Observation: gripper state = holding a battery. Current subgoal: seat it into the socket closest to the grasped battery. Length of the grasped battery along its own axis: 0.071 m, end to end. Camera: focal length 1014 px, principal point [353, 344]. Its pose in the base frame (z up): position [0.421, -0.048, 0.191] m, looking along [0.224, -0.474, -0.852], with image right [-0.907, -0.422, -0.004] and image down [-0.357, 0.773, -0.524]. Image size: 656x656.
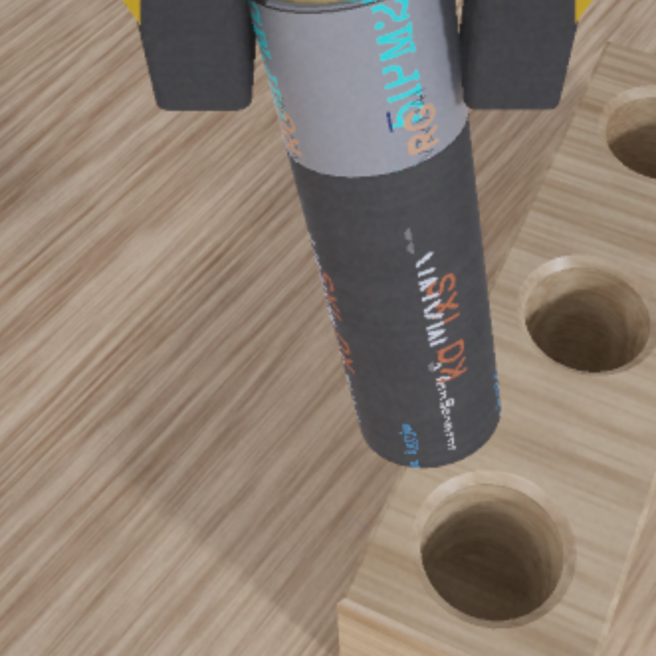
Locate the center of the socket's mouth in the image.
[493, 546]
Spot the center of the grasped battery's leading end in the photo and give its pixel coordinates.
[429, 413]
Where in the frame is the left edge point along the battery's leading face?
[361, 408]
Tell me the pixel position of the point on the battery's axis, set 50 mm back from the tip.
[375, 125]
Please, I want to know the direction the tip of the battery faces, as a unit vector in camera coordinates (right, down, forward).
[0.17, 0.70, 0.69]
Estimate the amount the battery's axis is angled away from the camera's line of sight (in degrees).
41 degrees
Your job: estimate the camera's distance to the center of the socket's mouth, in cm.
16.6 cm
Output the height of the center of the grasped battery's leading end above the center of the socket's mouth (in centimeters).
2.15 cm
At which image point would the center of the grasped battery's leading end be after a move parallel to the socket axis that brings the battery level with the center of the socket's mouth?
[421, 473]
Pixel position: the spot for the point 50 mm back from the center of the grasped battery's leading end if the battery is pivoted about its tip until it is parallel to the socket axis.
[458, 192]
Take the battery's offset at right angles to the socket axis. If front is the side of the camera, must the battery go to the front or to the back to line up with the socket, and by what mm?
To the front, 9.5 mm.
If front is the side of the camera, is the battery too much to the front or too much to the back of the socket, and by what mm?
Too much to the back, 9.5 mm.
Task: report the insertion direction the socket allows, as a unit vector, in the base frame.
[0.00, 0.00, -1.00]
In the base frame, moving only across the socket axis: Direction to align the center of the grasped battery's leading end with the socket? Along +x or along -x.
-x
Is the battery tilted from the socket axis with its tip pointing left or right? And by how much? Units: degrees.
right, 13 degrees
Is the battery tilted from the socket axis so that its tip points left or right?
right
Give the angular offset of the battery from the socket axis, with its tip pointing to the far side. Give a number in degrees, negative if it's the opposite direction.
-11
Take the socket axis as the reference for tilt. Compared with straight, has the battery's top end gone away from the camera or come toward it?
Away
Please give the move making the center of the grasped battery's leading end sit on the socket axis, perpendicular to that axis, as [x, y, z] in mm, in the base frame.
[-15.2, 6.8, 0.0]
